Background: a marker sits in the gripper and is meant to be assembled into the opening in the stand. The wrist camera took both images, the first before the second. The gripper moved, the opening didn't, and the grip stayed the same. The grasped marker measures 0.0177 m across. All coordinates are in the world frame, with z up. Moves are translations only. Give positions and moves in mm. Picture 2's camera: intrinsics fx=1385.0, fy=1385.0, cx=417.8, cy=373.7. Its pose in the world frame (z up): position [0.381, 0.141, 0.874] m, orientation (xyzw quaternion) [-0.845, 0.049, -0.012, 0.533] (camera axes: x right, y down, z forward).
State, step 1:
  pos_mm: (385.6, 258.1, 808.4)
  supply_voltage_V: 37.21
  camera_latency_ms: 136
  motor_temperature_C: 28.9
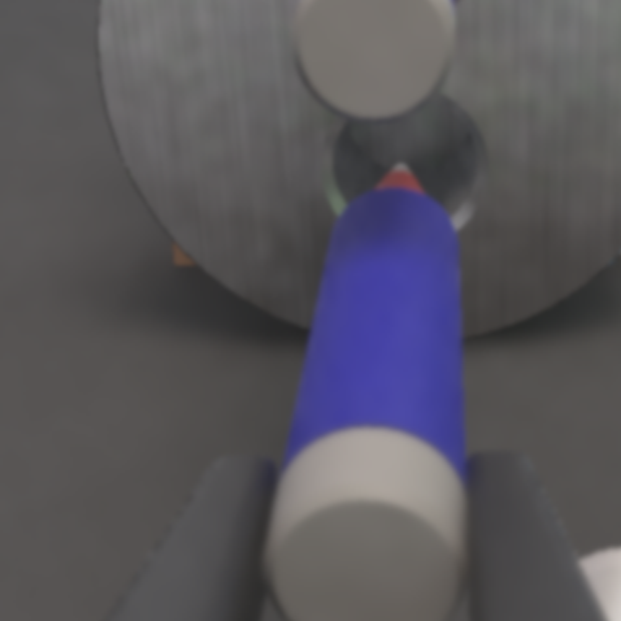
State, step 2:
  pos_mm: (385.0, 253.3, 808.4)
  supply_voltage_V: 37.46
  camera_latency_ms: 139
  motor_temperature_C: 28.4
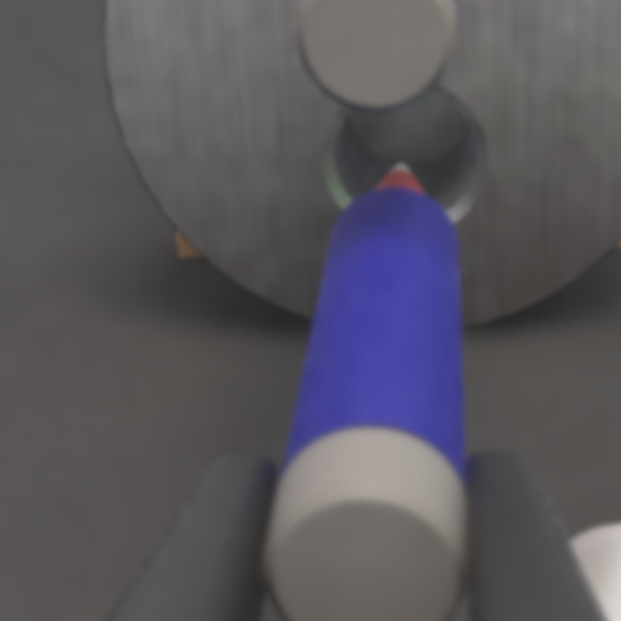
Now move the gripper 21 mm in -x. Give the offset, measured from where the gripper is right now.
(-21.0, 0.0, 0.0)
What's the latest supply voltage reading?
37.46 V
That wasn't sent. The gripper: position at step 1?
(385.6, 258.1, 808.4)
